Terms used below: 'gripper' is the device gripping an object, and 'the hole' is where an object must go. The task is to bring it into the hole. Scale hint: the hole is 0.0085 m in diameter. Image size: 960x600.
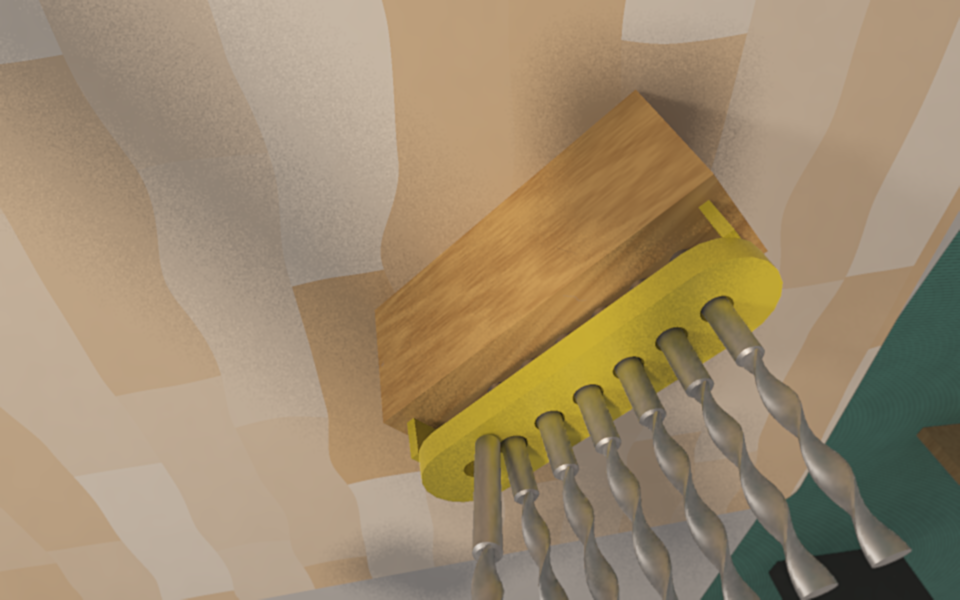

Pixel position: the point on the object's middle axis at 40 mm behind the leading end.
(487, 566)

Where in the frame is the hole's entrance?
(478, 468)

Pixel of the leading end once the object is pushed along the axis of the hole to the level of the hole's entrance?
(486, 440)

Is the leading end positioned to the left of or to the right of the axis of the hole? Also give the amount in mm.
Right, 3.9 mm

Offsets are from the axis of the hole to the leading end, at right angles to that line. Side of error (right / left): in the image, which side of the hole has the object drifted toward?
Right

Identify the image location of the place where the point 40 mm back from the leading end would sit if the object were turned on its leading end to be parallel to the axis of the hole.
(521, 593)

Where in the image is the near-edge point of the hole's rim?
(476, 459)

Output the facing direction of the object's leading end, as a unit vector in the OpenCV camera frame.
[0.01, -0.43, 0.90]

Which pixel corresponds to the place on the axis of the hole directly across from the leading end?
(479, 471)

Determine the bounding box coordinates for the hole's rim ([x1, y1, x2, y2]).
[463, 459, 493, 477]

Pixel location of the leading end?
(487, 443)

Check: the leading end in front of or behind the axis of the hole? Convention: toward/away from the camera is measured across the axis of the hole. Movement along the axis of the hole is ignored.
In front

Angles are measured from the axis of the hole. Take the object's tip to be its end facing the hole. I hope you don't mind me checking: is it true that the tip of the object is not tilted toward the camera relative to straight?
Yes

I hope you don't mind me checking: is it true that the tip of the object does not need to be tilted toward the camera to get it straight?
No

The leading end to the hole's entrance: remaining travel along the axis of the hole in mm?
1.0 mm

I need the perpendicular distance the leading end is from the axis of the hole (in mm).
12.7 mm
